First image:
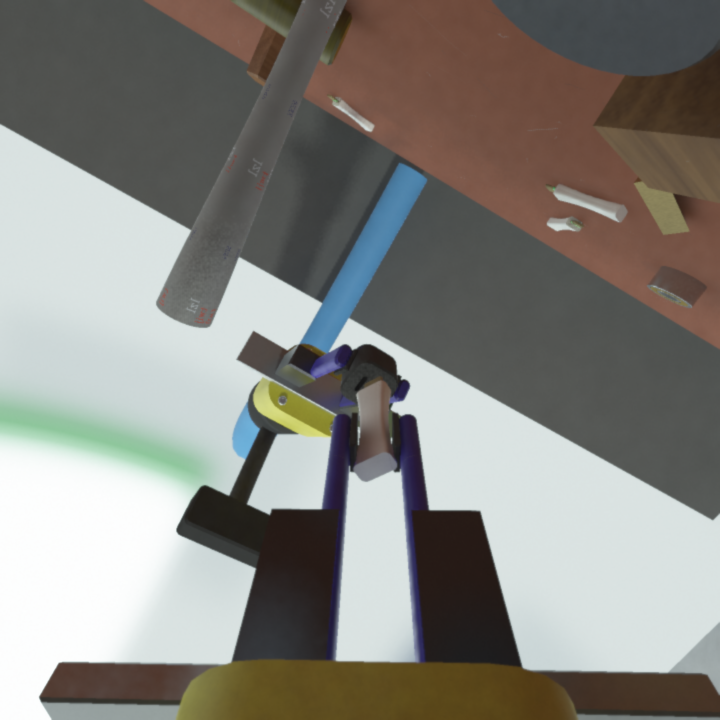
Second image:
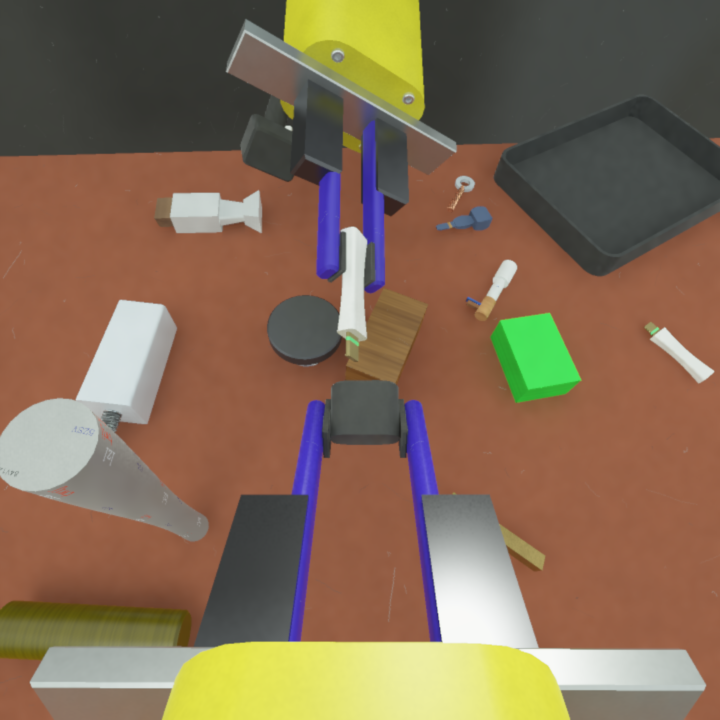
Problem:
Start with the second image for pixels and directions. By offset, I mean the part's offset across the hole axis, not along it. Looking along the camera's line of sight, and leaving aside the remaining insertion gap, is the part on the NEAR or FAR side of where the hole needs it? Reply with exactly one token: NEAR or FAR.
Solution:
FAR
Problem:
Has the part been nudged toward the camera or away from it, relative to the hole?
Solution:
Away from it
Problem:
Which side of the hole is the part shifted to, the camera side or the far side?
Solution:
The far side, 10.1 mm.
